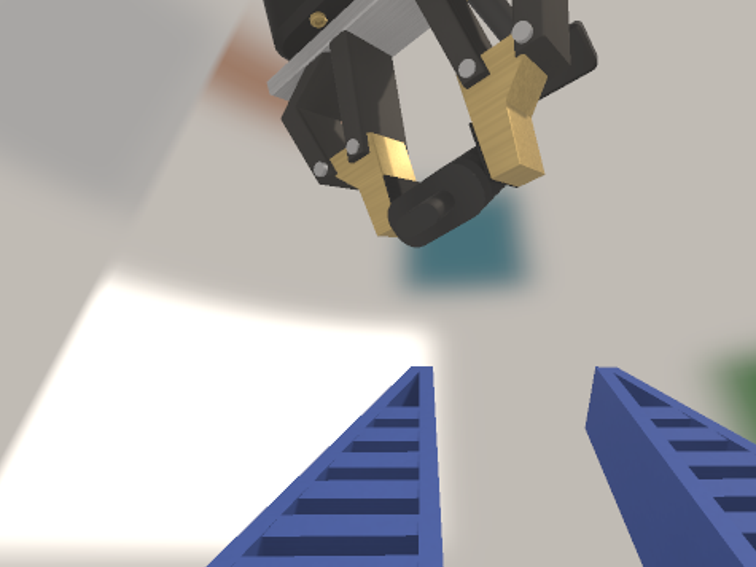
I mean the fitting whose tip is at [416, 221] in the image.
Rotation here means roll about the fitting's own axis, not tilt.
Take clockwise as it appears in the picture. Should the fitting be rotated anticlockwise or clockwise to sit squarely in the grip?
Clockwise
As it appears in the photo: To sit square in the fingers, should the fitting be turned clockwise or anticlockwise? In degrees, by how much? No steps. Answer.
5° clockwise
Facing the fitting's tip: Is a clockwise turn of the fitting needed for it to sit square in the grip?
Yes
